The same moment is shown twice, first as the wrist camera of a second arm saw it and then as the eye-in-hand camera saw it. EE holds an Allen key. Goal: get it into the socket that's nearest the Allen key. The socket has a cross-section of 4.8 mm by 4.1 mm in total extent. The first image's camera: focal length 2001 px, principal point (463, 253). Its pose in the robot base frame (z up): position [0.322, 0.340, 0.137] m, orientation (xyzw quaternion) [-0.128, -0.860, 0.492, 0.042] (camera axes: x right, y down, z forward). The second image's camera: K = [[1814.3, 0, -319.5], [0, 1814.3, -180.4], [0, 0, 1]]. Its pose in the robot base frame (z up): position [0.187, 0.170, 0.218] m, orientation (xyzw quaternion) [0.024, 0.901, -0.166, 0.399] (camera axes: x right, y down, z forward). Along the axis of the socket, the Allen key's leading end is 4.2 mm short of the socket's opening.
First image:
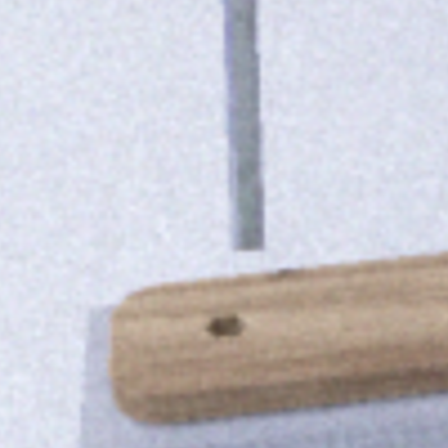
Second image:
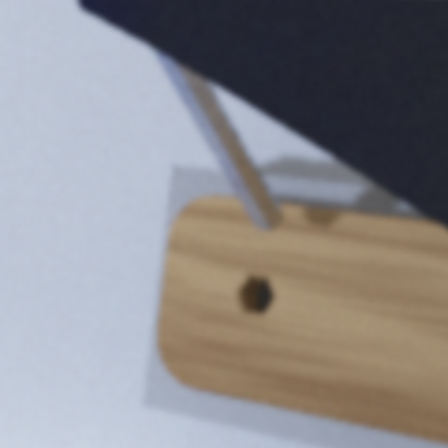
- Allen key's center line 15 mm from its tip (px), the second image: (224, 141)
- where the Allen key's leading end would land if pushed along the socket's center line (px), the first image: (252, 281)
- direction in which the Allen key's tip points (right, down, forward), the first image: [0.03, 1.00, 0.04]
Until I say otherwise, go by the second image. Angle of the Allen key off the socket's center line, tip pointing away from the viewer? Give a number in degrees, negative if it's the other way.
3
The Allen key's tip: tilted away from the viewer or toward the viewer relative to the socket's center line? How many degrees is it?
3° away
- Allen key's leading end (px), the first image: (248, 250)
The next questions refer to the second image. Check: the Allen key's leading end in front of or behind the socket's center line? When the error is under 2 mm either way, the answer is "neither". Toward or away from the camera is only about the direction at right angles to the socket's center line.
in front
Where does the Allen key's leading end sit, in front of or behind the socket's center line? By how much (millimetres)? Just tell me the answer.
2 mm in front
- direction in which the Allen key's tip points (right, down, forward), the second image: [0.50, 0.70, 0.51]
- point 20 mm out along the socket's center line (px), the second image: (161, 273)
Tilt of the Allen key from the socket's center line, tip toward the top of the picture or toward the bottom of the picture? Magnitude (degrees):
28° down
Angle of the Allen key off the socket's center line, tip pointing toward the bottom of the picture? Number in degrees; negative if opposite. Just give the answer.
28
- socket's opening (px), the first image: (226, 324)
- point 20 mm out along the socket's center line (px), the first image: (205, 168)
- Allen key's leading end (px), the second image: (269, 219)
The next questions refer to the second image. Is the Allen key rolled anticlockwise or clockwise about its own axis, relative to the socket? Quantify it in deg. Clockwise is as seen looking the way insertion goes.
Can't tell exactly from this view: somewhere between 12° clockwise and 18° anticlockwise. I'd look again from closer, or from another side.
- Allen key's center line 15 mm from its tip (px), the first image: (243, 120)
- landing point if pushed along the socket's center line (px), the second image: (288, 224)
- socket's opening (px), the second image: (255, 294)
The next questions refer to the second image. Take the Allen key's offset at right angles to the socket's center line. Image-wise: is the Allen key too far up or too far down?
Too far up
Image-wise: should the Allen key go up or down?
Down
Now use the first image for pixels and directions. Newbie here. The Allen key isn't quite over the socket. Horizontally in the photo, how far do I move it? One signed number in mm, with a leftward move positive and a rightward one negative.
+4 mm
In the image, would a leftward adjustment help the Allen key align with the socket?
Yes
